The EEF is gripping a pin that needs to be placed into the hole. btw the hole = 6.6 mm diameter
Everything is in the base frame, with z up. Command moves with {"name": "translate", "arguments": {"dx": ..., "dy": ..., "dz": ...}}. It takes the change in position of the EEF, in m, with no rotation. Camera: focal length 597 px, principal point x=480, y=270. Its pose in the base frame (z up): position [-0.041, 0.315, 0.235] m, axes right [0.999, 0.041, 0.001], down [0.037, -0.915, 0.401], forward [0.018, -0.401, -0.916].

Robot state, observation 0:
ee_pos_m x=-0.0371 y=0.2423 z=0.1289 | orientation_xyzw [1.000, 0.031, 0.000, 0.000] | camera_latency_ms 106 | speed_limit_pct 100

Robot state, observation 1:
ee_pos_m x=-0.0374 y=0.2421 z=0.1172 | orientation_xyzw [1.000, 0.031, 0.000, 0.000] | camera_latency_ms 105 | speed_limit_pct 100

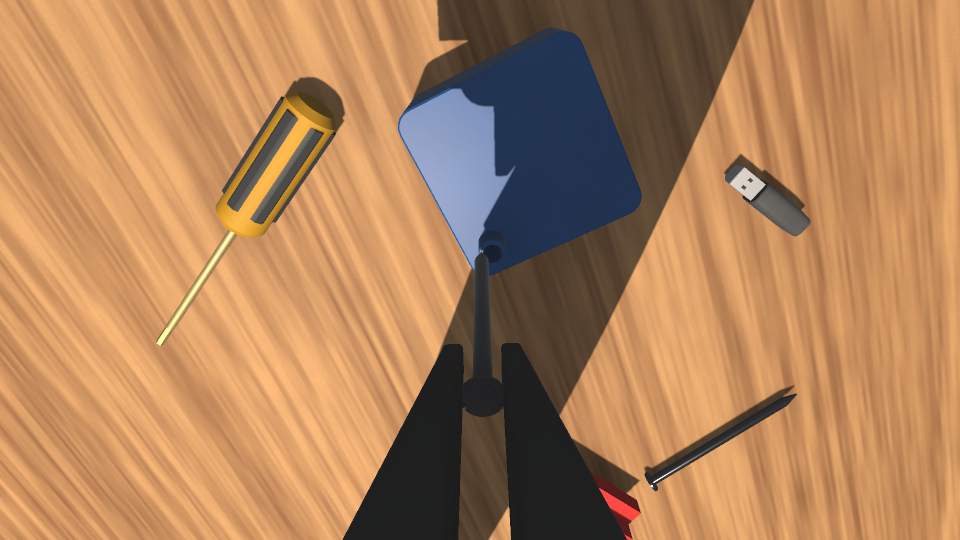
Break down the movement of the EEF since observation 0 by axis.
x=-0.0003 y=-0.0002 z=-0.0117
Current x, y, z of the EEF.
x=-0.0374 y=0.2421 z=0.1172
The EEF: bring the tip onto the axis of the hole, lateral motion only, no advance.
{"name": "translate", "arguments": {"dx": 0.0038, "dy": -0.0008, "dz": 0.0000}}
